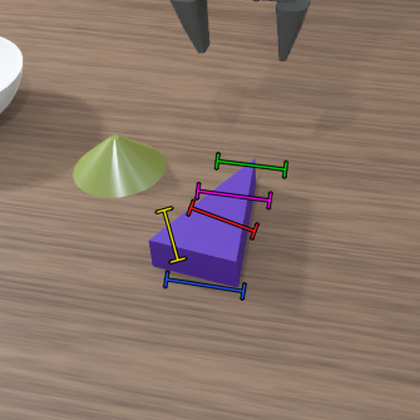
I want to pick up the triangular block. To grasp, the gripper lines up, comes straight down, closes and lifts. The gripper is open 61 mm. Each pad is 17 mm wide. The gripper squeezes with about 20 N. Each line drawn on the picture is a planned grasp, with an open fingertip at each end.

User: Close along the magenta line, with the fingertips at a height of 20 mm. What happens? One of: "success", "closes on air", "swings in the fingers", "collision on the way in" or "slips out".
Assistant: success
